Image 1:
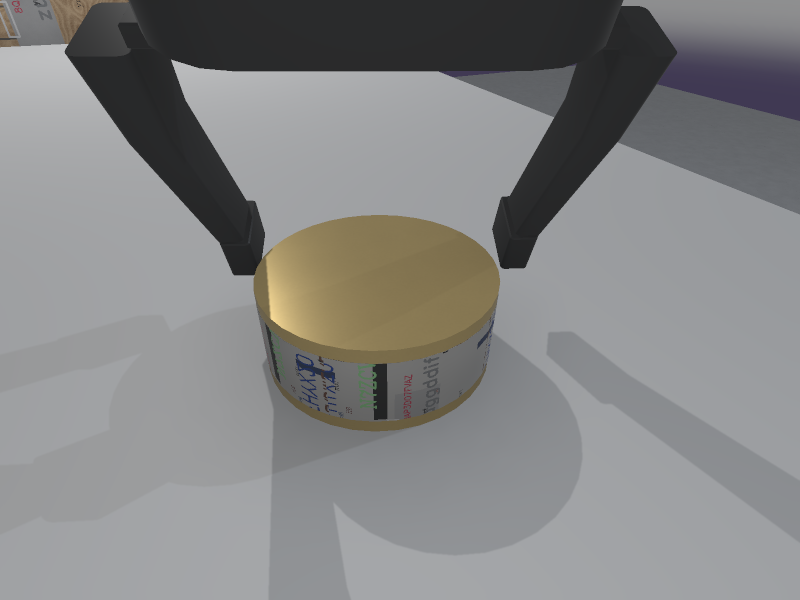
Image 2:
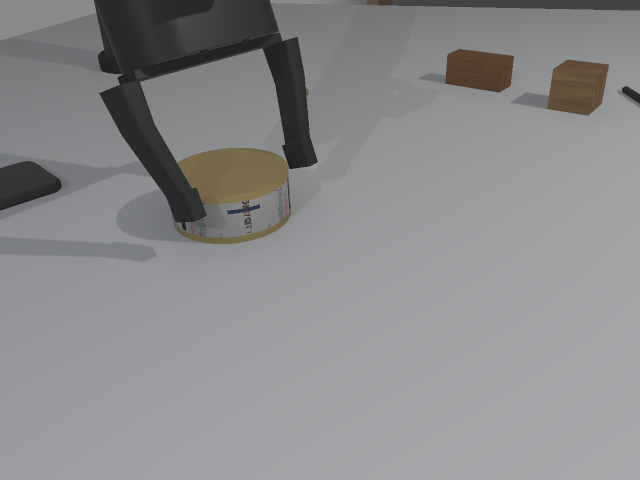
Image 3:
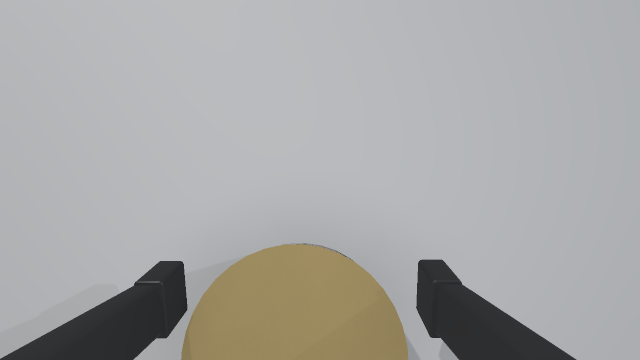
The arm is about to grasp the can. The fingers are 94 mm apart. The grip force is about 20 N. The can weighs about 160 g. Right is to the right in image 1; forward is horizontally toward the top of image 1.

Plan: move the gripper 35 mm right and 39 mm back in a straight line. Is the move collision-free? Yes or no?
No
